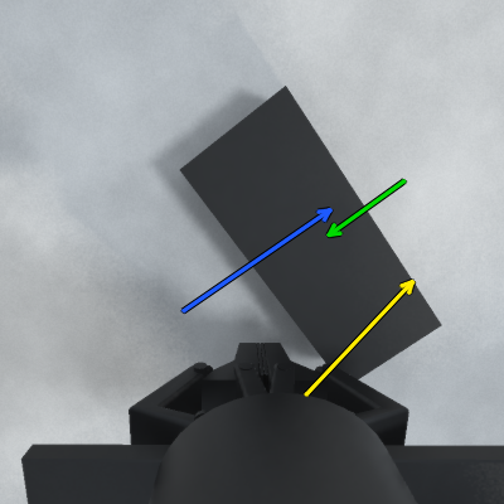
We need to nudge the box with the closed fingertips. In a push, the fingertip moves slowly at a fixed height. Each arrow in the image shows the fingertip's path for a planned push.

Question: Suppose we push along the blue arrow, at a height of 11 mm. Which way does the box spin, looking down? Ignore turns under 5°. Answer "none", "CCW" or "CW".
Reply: CW
